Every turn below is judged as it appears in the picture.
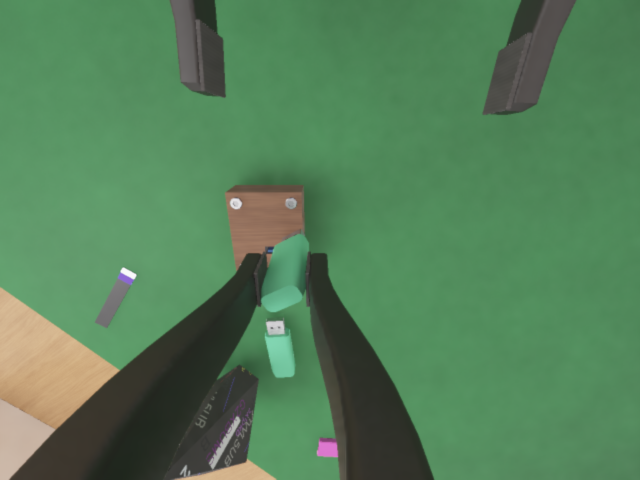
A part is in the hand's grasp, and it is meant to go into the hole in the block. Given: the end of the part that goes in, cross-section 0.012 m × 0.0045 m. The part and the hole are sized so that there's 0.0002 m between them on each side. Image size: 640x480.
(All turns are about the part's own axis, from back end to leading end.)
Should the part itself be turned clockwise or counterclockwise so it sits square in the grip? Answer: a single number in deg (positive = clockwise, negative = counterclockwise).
28

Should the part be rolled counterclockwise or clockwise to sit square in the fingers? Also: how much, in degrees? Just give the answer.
28 deg clockwise
